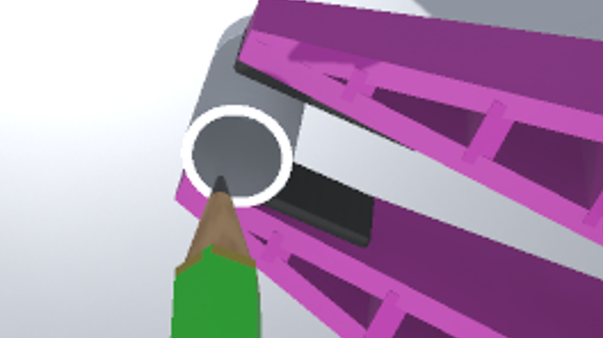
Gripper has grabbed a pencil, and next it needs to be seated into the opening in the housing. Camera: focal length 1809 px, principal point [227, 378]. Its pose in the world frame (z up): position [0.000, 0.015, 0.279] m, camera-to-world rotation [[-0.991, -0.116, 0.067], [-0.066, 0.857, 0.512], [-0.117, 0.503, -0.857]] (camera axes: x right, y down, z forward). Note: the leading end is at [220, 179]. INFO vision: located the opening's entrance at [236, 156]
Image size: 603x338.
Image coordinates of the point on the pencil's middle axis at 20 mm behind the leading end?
[218, 272]
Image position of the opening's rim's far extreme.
[225, 195]
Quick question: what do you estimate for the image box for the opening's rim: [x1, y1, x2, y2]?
[192, 114, 282, 197]
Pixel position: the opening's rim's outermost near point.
[248, 116]
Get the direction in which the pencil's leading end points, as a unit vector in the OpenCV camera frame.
[0.01, -0.56, 0.83]
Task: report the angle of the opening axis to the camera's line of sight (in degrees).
26
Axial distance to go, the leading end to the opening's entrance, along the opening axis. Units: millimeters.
16 mm
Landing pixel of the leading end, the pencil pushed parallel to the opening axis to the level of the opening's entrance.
[237, 119]
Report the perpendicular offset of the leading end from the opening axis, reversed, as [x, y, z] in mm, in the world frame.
[-0.2, 4.8, -0.1]
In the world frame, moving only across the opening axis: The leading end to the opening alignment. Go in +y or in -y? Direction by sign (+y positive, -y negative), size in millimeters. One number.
5
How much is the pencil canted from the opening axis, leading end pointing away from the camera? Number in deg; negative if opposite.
-1
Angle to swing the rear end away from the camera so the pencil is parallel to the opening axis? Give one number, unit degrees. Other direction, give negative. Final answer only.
-1
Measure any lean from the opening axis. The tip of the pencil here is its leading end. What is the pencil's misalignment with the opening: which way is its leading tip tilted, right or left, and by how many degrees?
Left, 7 degrees
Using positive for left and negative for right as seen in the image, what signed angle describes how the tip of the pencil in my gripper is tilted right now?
7°
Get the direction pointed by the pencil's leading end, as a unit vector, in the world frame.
[0.11, -0.06, -0.99]
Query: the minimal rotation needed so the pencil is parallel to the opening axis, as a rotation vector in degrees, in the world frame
[2, 7, 0]
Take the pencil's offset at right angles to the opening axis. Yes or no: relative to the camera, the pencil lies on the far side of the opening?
No
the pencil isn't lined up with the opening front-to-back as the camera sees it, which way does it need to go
back, away from the camera
